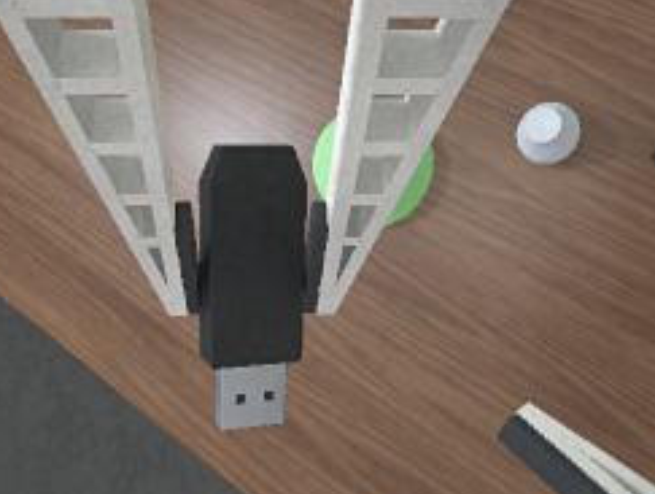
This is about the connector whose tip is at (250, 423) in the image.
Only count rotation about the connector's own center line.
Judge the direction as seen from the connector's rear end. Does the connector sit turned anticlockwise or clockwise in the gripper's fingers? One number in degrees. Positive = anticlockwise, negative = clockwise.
+18
